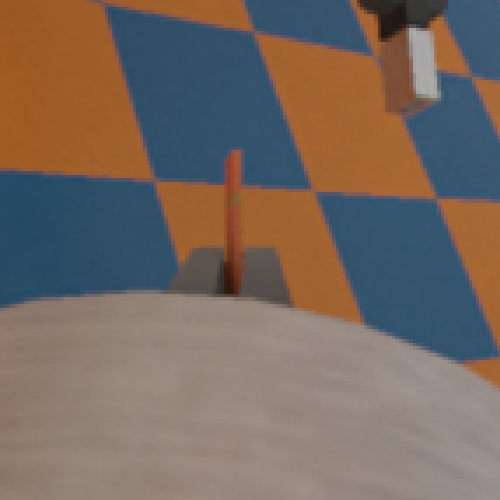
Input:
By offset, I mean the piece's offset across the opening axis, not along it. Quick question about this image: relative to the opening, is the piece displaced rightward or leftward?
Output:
It's displaced leftward.

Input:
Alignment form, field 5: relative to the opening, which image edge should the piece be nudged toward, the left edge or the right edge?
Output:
Right edge

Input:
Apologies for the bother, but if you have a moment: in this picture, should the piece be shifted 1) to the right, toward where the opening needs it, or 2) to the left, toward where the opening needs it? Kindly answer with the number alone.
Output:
1
